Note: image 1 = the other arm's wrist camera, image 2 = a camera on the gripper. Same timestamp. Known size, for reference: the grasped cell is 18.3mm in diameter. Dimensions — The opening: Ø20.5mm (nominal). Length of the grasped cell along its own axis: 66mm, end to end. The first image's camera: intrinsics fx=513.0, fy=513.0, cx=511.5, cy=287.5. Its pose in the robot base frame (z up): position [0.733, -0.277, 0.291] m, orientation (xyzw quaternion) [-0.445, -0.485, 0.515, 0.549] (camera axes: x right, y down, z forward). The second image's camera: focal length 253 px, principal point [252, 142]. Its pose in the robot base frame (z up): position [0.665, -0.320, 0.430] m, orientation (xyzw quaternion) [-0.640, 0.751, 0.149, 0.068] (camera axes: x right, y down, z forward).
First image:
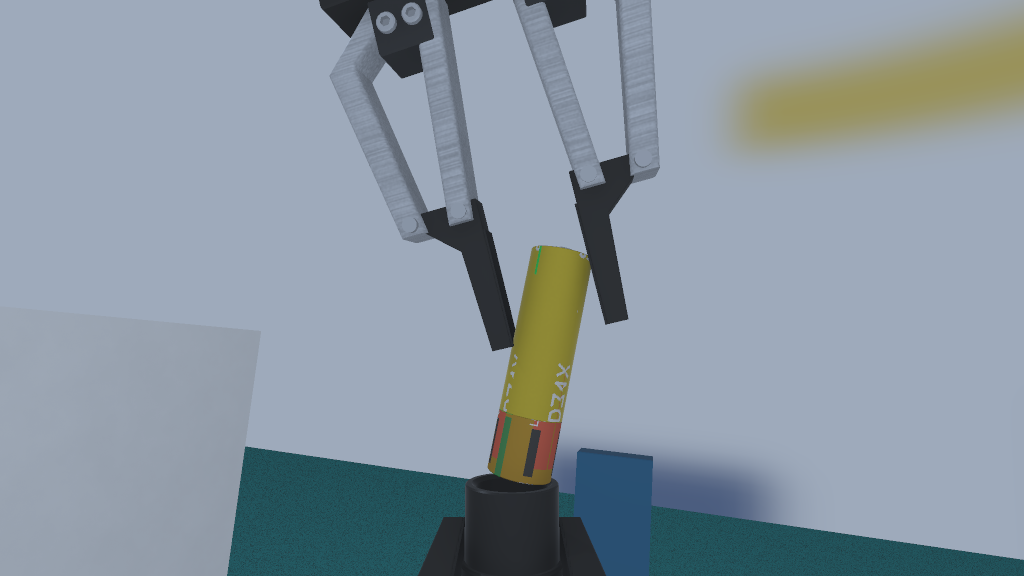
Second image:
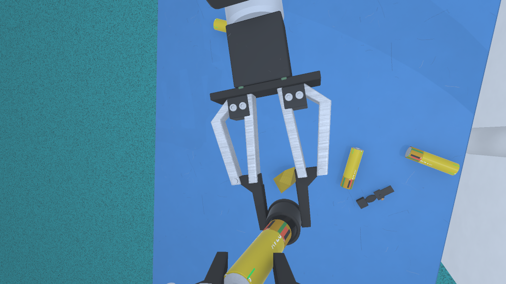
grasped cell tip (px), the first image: [518, 474]
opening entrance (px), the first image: [511, 482]
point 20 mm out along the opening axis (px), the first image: [511, 409]
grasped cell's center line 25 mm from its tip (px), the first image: [536, 387]
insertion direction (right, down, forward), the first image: [0.00, 0.99, -0.14]
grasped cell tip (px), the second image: [279, 231]
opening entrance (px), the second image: [282, 229]
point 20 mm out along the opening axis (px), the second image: [278, 243]
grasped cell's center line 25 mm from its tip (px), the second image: [266, 248]
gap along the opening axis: 1.8 mm
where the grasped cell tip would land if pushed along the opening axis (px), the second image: [279, 230]
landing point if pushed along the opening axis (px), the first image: [518, 481]

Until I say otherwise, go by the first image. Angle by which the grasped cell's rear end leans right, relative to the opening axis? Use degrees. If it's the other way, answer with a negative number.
12

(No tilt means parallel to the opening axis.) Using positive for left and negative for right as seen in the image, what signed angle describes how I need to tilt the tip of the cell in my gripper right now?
-12°

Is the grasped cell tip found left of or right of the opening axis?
right

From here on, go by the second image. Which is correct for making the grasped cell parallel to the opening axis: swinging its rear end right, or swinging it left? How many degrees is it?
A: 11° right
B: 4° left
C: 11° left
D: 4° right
A
